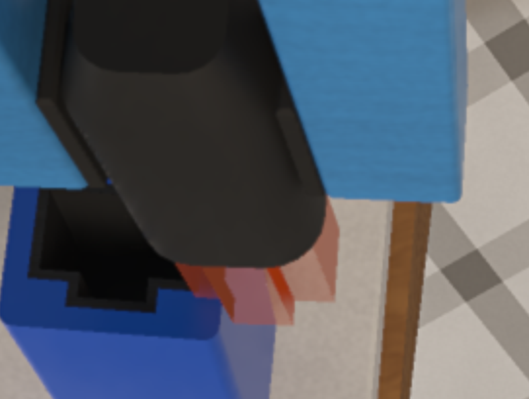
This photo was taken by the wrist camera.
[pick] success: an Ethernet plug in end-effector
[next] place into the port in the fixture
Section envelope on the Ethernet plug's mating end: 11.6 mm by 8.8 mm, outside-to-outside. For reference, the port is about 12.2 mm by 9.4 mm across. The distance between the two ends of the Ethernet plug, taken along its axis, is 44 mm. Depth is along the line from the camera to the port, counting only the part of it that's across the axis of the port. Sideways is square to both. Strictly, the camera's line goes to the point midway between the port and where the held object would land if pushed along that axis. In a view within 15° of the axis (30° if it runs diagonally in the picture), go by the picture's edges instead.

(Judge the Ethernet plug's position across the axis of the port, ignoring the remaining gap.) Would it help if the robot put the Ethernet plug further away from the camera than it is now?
Yes

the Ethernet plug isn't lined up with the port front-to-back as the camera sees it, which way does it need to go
back, away from the camera

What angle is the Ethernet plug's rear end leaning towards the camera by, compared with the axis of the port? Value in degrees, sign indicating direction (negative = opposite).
-2

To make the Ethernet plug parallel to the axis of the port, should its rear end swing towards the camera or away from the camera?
towards

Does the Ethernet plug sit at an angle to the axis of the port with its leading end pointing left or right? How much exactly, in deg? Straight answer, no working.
right, 4°
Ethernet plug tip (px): [268, 264]
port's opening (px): [119, 235]
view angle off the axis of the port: 23°

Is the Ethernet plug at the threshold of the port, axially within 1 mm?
yes
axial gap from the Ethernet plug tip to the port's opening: 0.6 mm
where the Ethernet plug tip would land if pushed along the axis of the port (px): [269, 266]
